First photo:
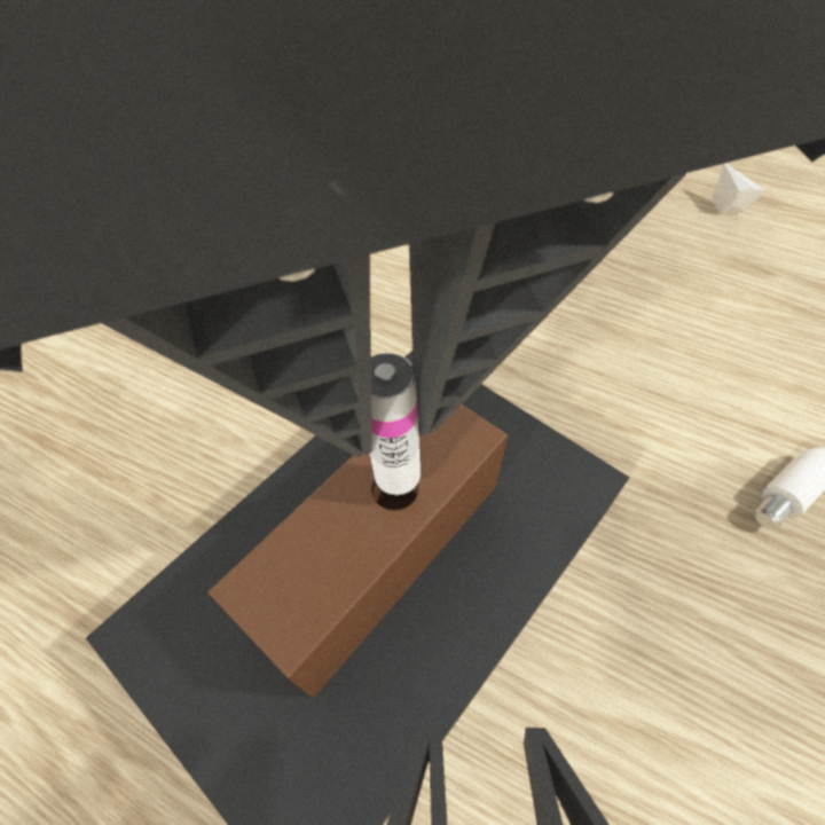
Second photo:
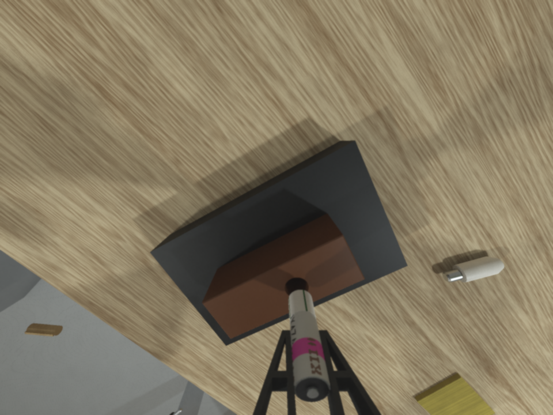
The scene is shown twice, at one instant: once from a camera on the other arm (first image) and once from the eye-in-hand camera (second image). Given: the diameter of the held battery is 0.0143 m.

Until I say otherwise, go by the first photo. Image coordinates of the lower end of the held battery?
[397, 474]
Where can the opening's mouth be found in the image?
[395, 488]
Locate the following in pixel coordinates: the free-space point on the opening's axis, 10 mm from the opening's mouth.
[393, 474]
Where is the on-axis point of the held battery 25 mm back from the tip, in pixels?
[392, 431]
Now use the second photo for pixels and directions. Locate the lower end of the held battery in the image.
[300, 299]
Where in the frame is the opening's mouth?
[296, 287]
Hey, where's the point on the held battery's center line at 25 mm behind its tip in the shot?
[304, 334]
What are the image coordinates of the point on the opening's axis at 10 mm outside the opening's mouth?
[298, 298]
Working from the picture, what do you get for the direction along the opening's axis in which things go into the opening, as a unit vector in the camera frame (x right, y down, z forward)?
[-0.01, -0.30, 0.96]
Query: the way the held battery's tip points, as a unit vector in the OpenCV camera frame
[0.01, -0.30, 0.96]
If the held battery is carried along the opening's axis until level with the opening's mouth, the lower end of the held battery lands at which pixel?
[298, 288]
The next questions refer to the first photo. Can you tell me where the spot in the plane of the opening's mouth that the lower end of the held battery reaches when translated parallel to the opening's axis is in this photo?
[398, 488]
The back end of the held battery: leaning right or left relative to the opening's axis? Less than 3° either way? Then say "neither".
neither
